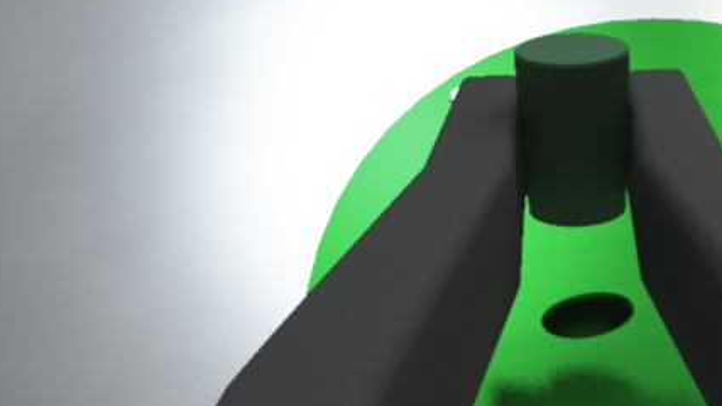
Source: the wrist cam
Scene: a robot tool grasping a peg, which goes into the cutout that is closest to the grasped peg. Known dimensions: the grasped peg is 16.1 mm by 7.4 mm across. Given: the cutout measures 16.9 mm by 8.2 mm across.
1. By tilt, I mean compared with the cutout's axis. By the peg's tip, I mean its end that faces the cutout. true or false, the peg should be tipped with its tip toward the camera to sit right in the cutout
false

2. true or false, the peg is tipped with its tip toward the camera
true

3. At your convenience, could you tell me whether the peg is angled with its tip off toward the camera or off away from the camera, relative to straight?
Toward

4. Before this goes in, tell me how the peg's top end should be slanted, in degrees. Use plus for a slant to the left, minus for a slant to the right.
-7°

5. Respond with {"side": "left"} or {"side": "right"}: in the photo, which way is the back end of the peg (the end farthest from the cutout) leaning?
{"side": "left"}

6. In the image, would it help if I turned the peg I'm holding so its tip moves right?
No

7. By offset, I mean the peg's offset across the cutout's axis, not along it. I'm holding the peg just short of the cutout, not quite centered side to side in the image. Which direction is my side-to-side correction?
Rightward.

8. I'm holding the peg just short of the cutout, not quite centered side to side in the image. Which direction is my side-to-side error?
Leftward.

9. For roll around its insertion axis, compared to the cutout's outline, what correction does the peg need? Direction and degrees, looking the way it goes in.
Counterclockwise 13°

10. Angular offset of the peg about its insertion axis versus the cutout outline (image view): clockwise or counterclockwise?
clockwise

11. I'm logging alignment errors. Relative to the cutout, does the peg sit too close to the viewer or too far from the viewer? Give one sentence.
It sits too far from the viewer.

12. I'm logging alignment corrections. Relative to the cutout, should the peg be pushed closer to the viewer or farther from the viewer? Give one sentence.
It should be pushed closer to the viewer.
